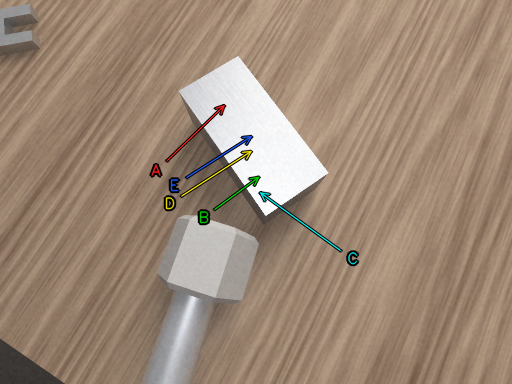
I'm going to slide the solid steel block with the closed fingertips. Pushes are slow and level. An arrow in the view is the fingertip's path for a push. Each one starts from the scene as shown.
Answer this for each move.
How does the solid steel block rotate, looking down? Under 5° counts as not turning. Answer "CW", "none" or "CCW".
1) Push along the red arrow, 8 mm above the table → CW
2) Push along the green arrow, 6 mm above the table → CCW
